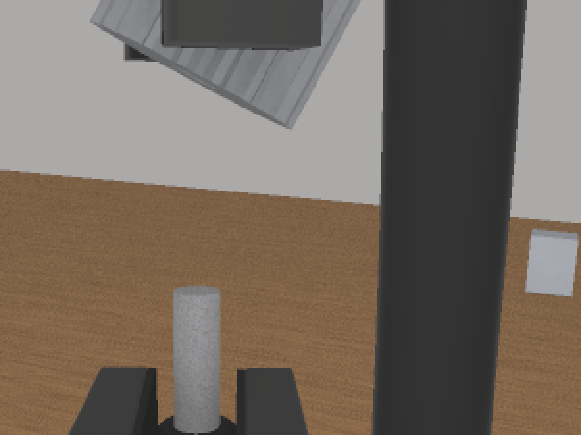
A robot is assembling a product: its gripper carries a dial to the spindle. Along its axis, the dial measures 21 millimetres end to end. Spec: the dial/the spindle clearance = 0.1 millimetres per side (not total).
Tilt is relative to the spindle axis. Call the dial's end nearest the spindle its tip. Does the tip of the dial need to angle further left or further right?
Further right

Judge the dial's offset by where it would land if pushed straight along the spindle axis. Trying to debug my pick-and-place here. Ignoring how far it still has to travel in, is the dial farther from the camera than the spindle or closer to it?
Closer

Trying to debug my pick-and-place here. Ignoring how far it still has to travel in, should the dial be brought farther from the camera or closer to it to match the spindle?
Farther

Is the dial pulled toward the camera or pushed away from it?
pulled

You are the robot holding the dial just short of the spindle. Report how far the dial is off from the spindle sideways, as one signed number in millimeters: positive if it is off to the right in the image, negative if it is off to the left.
-0.6 mm
